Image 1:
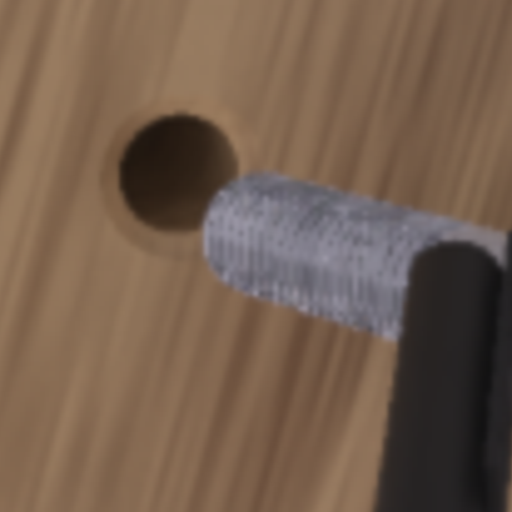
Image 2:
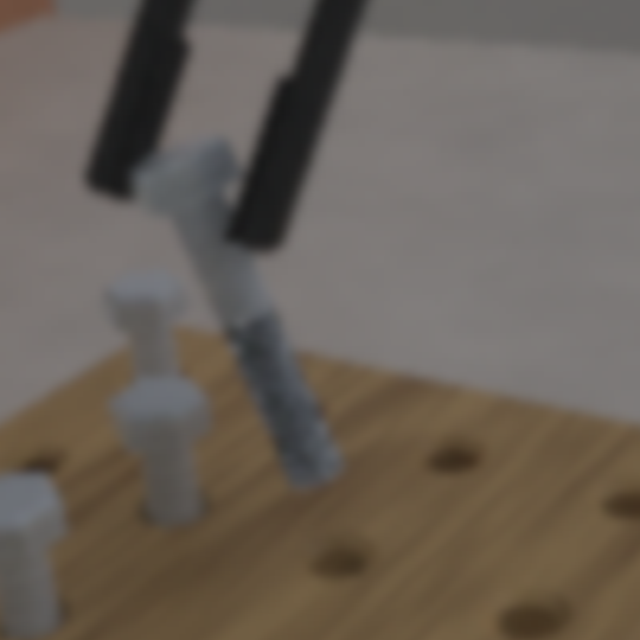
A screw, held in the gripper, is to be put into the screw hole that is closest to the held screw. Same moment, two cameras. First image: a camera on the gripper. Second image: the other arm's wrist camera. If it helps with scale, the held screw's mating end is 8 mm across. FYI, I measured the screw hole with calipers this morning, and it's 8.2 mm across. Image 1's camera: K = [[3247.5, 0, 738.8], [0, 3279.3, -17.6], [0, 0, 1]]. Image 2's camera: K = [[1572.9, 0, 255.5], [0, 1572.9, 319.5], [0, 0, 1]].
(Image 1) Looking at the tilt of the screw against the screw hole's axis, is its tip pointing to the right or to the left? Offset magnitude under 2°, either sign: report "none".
left

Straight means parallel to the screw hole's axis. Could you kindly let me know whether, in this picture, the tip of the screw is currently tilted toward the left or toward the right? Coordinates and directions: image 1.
The tip is tilted toward the left.

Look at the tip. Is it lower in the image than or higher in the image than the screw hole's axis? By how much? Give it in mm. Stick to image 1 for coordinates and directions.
1.9 mm lower

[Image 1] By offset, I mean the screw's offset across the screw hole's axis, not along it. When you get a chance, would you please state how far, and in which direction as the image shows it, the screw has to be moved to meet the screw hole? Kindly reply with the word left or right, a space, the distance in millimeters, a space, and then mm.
left 2.3 mm
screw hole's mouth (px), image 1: [183, 177]
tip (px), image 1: [253, 231]
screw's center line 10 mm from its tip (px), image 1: [334, 255]
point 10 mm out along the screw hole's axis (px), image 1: [213, 200]
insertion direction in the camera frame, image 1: [-0.35, -0.10, 0.93]
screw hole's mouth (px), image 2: [337, 555]
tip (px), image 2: [317, 474]
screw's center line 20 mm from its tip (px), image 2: [259, 344]
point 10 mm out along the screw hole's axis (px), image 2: [330, 492]
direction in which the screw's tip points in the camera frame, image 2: [0.39, 0.88, 0.28]
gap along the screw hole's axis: 11.3 mm
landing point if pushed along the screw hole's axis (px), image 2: [324, 546]
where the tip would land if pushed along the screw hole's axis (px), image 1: [218, 203]
